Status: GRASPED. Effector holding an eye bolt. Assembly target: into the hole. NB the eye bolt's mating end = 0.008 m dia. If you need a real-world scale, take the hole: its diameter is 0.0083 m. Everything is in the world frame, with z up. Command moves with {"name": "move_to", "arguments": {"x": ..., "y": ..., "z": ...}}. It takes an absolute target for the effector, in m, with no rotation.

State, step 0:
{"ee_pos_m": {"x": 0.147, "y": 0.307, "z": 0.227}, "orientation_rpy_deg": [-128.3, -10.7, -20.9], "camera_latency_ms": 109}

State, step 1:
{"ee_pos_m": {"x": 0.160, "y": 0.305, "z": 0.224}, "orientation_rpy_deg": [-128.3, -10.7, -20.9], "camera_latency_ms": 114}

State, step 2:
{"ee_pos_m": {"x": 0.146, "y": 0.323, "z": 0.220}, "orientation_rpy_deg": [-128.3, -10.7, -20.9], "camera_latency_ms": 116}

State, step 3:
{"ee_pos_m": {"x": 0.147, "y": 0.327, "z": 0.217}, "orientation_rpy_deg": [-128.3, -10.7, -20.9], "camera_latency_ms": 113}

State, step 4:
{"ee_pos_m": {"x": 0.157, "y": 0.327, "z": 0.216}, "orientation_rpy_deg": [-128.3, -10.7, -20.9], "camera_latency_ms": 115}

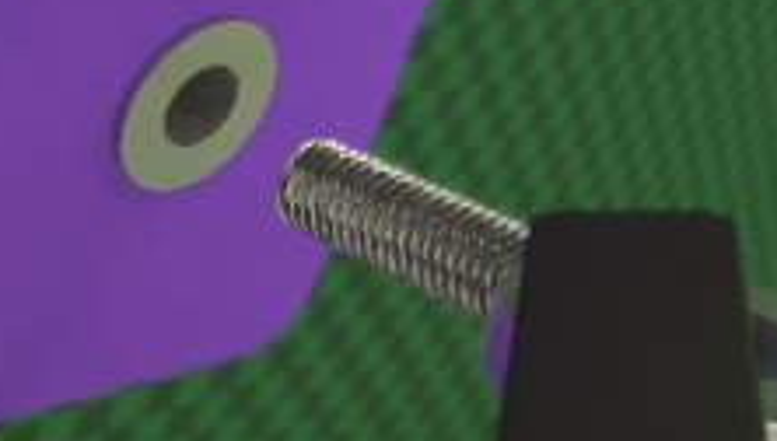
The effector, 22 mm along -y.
{"name": "move_to", "arguments": {"x": 0.157, "y": 0.305, "z": 0.216}}
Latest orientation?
[-128.3, -10.7, -20.9]
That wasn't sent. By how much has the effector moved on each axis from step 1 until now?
{"x": -0.003, "y": 0.022, "z": -0.008}
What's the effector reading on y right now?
0.327
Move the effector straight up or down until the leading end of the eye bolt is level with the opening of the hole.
{"name": "move_to", "arguments": {"x": 0.157, "y": 0.327, "z": 0.202}}
